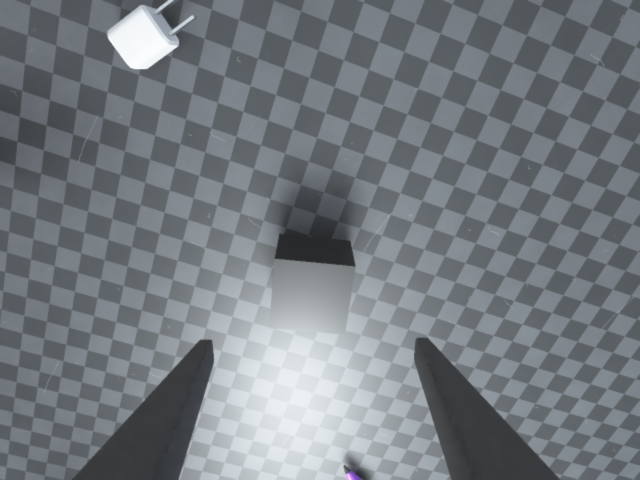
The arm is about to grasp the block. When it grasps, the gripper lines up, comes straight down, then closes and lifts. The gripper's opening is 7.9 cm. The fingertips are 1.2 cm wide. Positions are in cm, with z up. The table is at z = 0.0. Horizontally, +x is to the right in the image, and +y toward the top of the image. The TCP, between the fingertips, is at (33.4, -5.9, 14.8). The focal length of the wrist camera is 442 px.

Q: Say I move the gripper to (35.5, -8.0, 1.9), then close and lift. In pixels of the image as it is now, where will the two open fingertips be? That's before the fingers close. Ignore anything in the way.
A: (286, 259) and (402, 258)

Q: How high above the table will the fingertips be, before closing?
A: 1.9 cm

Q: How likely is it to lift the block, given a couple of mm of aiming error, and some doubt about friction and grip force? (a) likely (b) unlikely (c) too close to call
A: b

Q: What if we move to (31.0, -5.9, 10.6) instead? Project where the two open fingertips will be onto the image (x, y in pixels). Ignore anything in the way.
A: (181, 296) and (346, 295)

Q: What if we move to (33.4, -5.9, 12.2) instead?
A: (225, 313) and (401, 312)

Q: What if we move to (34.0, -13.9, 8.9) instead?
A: (256, 401) and (391, 400)

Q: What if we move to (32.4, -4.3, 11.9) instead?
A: (199, 279) and (379, 278)

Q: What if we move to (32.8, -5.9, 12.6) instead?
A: (208, 318) and (388, 317)

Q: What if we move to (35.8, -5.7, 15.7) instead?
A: (270, 359) and (482, 357)

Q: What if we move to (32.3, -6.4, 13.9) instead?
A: (191, 347) and (382, 345)

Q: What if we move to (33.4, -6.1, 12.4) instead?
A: (225, 319) and (402, 318)
